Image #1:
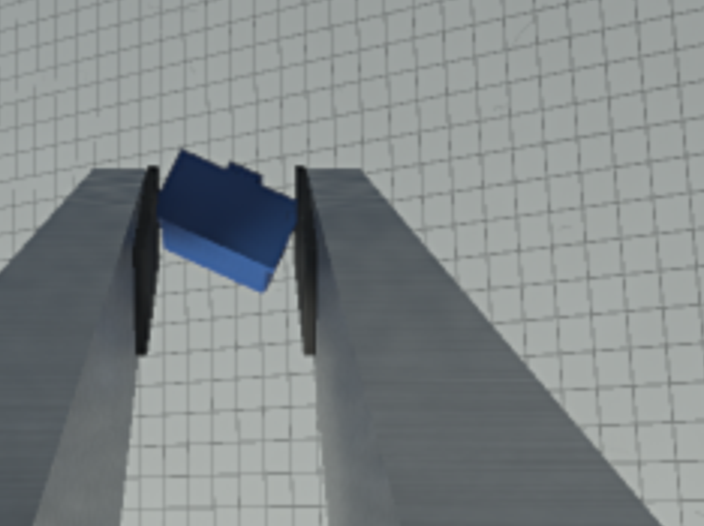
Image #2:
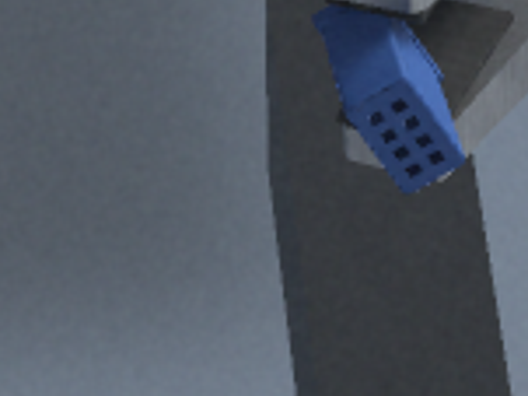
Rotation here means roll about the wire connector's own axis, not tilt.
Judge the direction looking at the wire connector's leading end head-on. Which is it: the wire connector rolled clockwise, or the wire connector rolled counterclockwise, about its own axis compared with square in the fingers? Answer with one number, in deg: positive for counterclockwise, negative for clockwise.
25

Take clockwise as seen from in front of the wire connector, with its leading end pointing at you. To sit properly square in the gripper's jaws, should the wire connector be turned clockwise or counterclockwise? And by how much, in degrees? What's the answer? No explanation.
25 degrees clockwise

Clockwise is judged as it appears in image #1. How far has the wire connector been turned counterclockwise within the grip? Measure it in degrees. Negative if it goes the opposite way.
-25

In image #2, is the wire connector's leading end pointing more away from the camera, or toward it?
toward

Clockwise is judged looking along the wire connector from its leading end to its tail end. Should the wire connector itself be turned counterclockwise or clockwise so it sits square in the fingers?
clockwise
